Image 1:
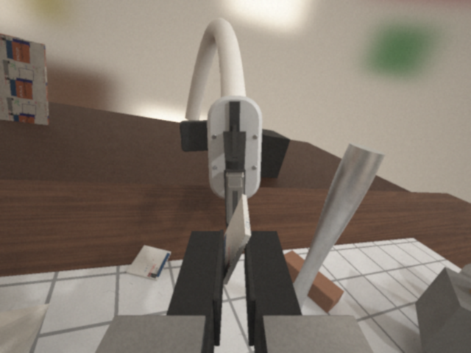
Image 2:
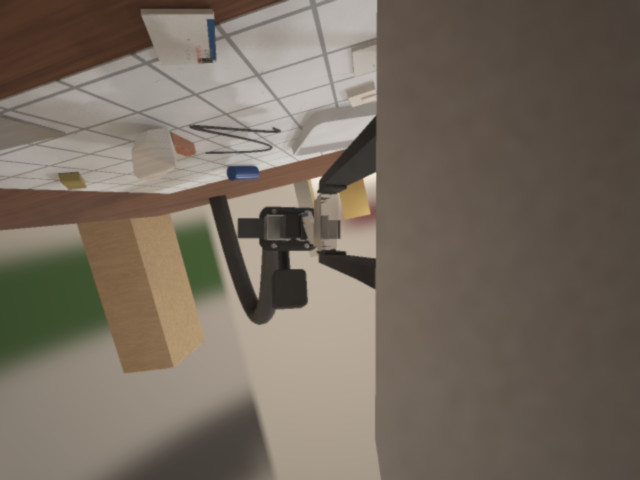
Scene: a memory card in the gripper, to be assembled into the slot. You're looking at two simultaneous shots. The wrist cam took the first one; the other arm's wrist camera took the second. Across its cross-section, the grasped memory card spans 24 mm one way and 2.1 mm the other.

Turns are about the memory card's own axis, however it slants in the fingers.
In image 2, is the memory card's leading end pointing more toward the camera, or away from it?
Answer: Toward
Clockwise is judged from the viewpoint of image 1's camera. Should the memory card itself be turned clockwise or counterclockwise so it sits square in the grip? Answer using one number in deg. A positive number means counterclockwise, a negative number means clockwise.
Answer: 20.9
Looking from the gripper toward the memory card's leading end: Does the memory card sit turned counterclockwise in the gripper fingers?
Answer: No
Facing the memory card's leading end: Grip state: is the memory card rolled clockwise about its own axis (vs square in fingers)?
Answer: No
